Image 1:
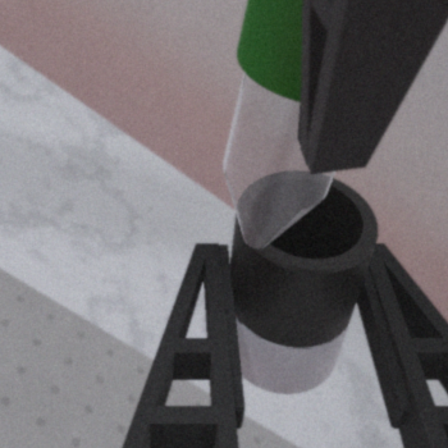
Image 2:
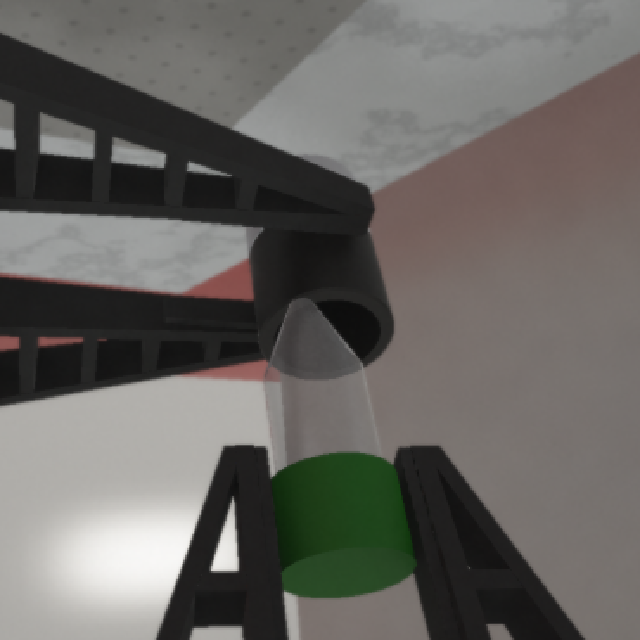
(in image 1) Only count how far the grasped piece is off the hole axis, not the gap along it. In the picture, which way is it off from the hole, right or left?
left
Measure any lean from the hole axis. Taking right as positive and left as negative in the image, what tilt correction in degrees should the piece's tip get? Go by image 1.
6°
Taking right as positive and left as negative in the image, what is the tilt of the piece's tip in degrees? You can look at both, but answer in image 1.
-6°
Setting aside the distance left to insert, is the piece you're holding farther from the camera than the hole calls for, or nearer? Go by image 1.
Nearer
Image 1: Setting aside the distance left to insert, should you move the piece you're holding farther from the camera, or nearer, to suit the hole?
Farther
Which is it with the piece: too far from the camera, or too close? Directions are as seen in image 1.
Too close to the camera, 9.0 mm.
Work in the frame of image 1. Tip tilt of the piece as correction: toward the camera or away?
As correction, the tip should be tilted 4° away from the camera.
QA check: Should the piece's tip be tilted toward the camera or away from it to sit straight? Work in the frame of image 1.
The tip should be tilted 4° away from the camera.
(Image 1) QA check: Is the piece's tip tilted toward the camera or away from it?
The tip is tilted 4° toward the camera.
